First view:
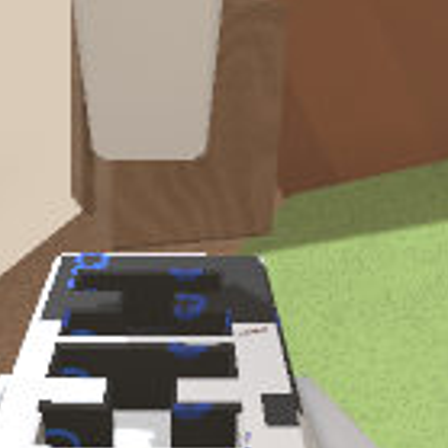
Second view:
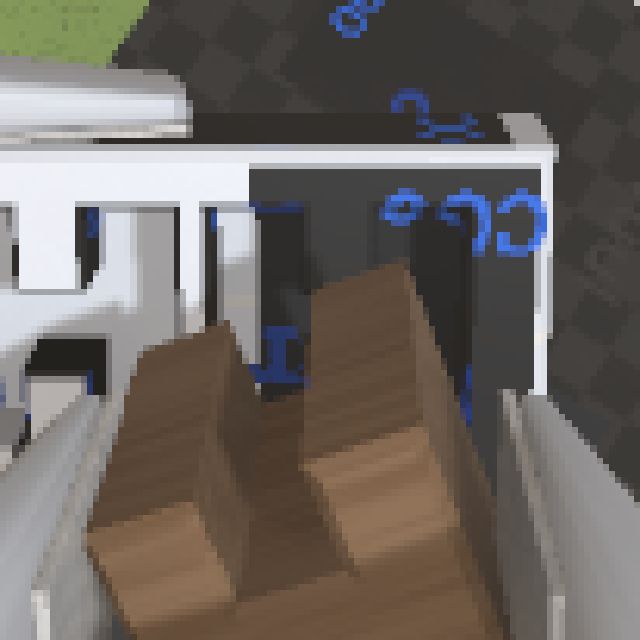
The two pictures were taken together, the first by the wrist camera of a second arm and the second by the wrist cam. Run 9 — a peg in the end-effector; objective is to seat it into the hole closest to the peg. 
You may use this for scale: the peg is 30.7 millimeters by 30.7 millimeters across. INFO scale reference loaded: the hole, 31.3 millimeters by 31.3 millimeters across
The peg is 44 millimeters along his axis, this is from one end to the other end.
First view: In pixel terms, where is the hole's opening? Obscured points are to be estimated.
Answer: [148, 299]
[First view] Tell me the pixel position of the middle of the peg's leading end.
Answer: [165, 218]
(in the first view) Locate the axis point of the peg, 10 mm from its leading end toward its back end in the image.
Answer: [167, 168]
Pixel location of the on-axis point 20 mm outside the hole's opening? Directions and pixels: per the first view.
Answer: [146, 207]
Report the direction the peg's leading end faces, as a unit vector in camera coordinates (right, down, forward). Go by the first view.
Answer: [-0.03, 0.92, 0.40]
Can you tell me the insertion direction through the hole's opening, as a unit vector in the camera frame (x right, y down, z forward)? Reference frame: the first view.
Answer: [0.00, 0.92, 0.40]
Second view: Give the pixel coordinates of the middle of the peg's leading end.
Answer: [320, 423]
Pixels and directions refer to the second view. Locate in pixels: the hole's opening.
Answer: [338, 335]
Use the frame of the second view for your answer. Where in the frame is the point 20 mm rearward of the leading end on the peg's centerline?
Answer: [317, 508]
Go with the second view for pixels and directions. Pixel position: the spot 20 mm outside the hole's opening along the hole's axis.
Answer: [337, 397]
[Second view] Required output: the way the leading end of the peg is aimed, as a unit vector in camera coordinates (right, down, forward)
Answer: [0.01, -0.29, 0.96]
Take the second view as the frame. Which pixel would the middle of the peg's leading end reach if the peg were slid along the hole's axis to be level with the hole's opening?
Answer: [323, 364]
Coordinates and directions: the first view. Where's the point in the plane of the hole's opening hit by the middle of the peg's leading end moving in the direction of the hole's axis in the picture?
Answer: [166, 303]
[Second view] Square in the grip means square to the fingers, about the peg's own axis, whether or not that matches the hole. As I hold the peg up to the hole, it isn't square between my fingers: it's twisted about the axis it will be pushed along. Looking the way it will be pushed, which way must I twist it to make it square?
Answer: Clockwise
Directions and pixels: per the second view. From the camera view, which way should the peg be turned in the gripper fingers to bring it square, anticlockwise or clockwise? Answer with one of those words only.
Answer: clockwise
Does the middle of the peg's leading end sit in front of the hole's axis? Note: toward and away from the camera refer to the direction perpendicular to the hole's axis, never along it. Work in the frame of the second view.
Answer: no
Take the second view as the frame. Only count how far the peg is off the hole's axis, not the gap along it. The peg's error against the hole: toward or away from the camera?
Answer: Away
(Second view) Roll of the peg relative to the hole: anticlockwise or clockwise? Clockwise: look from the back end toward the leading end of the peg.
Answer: anticlockwise
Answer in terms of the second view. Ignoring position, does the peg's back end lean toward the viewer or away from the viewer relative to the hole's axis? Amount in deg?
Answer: 2 degrees away
